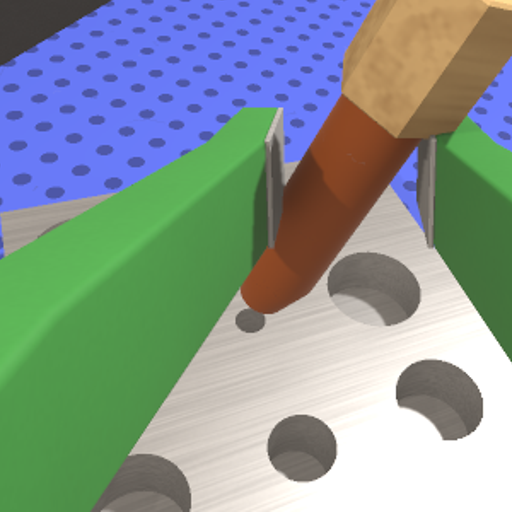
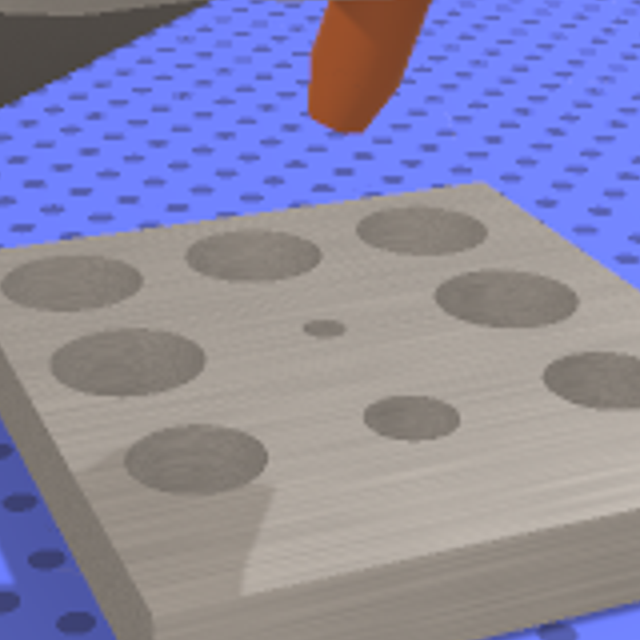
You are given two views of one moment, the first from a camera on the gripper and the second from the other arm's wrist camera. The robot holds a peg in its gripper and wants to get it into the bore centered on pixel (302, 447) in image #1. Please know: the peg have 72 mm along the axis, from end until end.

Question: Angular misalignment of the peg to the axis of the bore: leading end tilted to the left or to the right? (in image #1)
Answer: left
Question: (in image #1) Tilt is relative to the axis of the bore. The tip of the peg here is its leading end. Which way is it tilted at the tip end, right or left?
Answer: left
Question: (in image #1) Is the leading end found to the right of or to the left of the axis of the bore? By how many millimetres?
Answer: 12.7 mm left
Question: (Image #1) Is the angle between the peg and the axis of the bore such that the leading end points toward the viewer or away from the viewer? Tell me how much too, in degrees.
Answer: 0 degrees
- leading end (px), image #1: (262, 293)
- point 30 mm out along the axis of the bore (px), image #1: (319, 363)
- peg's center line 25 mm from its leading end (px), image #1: (322, 204)
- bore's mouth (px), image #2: (411, 417)
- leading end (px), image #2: (336, 120)
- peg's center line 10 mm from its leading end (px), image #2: (359, 58)
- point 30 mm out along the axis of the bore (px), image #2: (418, 242)
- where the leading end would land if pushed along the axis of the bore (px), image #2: (332, 414)
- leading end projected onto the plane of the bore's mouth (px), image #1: (245, 440)
